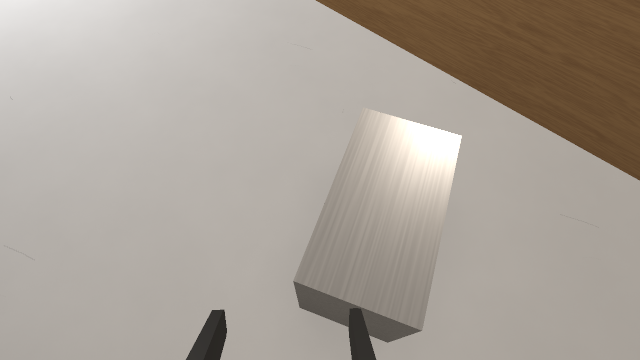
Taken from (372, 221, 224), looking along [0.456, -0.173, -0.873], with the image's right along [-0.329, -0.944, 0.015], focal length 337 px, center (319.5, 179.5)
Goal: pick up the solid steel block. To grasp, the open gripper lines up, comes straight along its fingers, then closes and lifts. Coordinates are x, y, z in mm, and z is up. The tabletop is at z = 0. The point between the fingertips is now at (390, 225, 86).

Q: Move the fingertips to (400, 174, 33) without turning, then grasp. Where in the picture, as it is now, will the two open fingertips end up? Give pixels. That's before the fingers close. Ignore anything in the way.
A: (334, 281) and (418, 280)

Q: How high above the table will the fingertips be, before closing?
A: 33 mm

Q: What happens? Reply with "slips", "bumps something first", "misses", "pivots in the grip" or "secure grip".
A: bumps something first
